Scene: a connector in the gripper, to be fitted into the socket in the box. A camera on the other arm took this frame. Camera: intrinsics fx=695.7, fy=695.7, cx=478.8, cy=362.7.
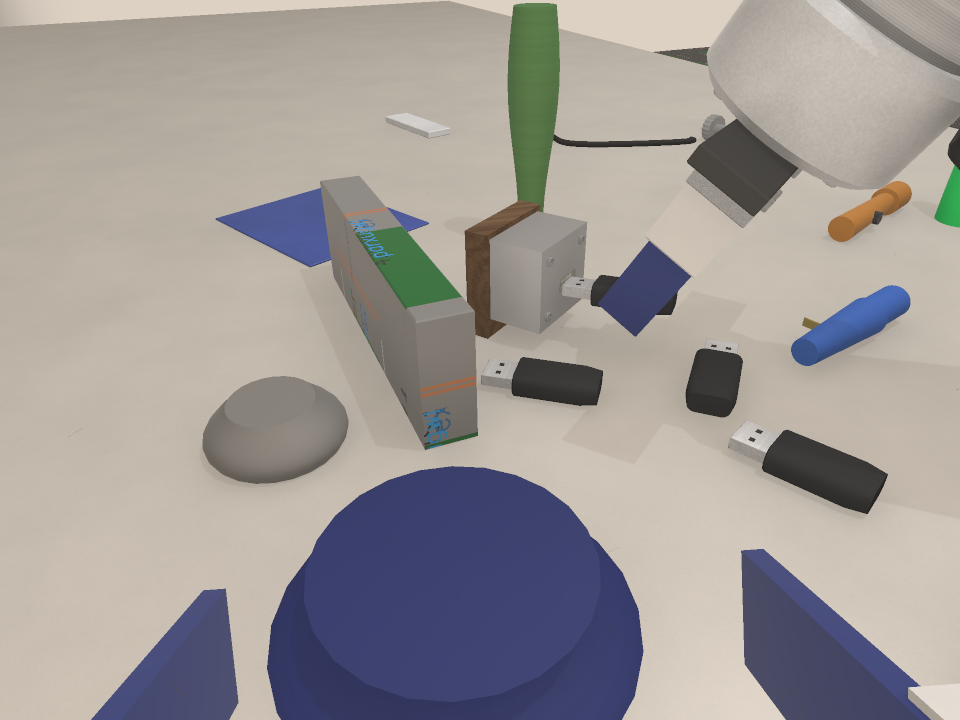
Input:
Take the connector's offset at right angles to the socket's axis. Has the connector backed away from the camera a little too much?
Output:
No
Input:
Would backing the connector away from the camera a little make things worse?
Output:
No
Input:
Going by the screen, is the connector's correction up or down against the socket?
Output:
The correction is up on the screen.
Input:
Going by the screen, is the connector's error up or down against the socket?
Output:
The error is down on the screen.
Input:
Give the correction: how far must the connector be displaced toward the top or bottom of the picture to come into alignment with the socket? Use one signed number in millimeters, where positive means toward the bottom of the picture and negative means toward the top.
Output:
-2 mm
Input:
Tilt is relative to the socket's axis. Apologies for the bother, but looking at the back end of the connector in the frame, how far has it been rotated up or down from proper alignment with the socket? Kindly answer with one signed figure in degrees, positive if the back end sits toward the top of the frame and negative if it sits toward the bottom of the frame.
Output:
+7°
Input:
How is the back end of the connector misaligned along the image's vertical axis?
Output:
Tilted up
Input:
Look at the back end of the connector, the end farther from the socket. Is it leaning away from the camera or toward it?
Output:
Away
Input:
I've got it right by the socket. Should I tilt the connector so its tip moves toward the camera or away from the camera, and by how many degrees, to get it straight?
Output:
Tip away from the camera, 10°
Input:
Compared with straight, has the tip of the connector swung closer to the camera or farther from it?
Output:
closer
